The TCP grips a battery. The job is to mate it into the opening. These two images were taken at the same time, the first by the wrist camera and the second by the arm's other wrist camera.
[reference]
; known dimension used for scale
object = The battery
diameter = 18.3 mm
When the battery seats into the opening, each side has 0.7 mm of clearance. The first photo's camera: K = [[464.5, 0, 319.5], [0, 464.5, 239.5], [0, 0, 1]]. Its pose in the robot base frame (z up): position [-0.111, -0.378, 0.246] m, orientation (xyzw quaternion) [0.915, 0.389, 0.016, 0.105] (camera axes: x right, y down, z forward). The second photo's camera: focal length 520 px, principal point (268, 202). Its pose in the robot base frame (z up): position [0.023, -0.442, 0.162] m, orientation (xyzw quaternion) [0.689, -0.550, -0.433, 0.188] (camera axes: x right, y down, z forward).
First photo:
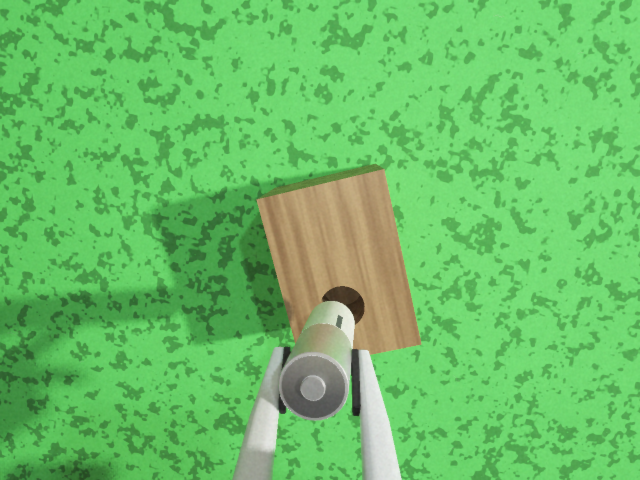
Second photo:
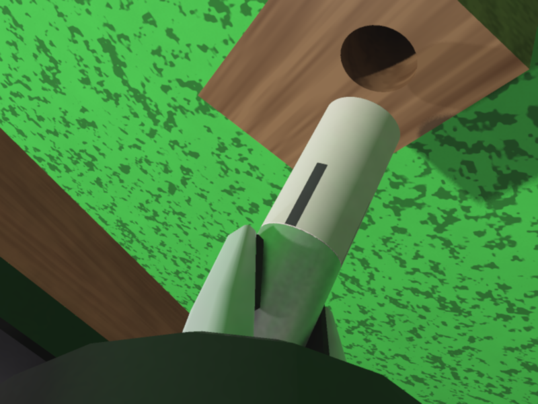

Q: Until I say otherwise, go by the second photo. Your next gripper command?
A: Tilt the battery's tail end 2° right and 8° towards the camera, pivoting on its leading end. Move the battery 3 mm left and 3 mm towards the camera. Then guide it straight in.
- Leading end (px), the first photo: (331, 323)
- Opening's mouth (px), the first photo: (342, 307)
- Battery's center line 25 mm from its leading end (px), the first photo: (326, 341)
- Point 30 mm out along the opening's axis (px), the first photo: (341, 335)
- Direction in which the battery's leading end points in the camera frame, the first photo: [0.10, -0.07, 0.99]
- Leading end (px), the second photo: (362, 124)
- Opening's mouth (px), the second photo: (377, 60)
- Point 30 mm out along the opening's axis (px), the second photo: (340, 140)
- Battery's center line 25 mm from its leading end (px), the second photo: (319, 209)
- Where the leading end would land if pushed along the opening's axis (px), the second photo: (385, 73)
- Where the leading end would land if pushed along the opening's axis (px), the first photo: (332, 306)
